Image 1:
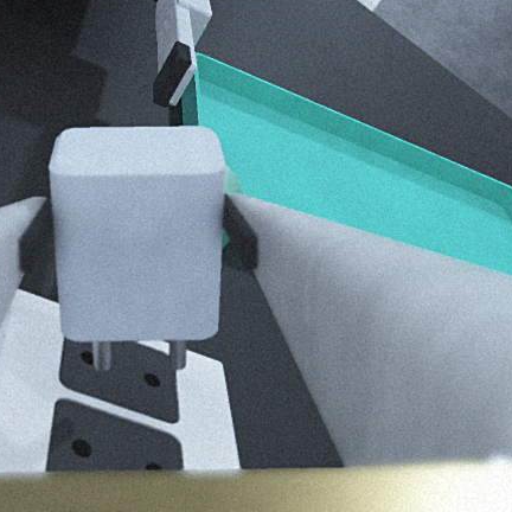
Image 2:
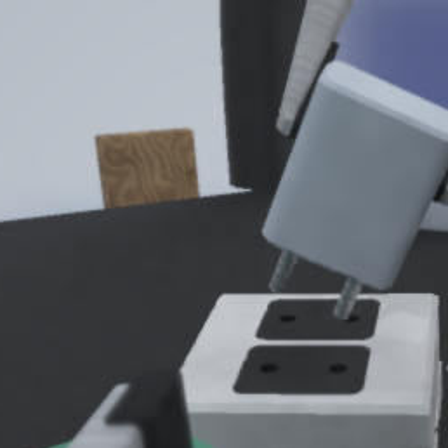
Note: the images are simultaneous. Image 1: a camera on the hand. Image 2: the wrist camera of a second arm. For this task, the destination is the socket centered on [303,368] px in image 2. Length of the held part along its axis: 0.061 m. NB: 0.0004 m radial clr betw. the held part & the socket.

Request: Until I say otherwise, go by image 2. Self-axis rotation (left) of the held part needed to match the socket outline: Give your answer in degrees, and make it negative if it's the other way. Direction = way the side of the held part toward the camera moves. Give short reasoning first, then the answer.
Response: Across its leading end, its midline runs from (269, 287) to (346, 319)
Matched to the socket, that would run from (269, 287) to (346, 319)
So it's rolled about 0°
Final answer: 0
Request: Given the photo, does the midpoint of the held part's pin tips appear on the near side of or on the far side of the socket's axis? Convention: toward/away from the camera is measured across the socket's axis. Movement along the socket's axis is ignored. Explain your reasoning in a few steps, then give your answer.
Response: Image 2: leading end at (308, 303), socket at (303, 368)
Image 1: leading end at (139, 366), socket at (120, 369)
Let g be the gap along the axis, d the offset away from image 2's camera, and s the offset to the right in image 2
s ≈ 2.9 mm
In image 2 it looks 17.8 mm out along the axis: 0.88 g + 0.48 d = 17.8
In image 1 it looks 3.0 mm out along the axis: 0.79 g - 0.53 d - 0.31 s = 3.0
Solving: g = 13.4 mm, d = 12.6 mm
Final answer: far side
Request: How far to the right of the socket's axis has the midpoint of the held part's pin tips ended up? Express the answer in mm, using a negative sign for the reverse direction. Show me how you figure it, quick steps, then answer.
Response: Leading end at (308, 303), socket at (303, 368)
Gap along the axis ≈ 13.4 mm
Pushed straight in, it lands at (312, 346)
Its miss has a component of 10.5 px right
Scale that way ≈ 3.6 px/mm
Offset = 10.5 / 3.6 = 2.9 mm
Final answer: 2.9
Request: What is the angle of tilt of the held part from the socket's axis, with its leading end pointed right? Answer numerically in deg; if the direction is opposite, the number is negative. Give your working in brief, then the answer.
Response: Leading end at (308, 303)
50 mm back along its center line: (377, 138)
If it were straight, that would be at (291, 120)
The difference has a component of 83.3 px right
At about 4.0 px/mm, that's 83.3 / 4.0 = 20.8 mm
Its tail end leans asin(20.8 / 50) = 25° that way, so its leading end points left
Final answer: -25
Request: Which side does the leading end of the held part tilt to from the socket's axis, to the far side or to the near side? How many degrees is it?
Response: 5° to the far side
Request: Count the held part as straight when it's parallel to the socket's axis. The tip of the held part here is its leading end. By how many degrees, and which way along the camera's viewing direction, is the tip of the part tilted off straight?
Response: 5° away from the camera
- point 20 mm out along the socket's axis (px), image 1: (151, 315)
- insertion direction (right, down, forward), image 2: [0.03, 0.85, 0.53]
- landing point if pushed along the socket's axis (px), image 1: (118, 403)
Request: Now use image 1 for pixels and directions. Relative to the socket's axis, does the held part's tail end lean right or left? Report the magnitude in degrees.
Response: 24° left
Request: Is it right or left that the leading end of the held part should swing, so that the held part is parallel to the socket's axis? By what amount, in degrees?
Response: 24° left
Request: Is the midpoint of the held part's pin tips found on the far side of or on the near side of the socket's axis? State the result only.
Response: near side
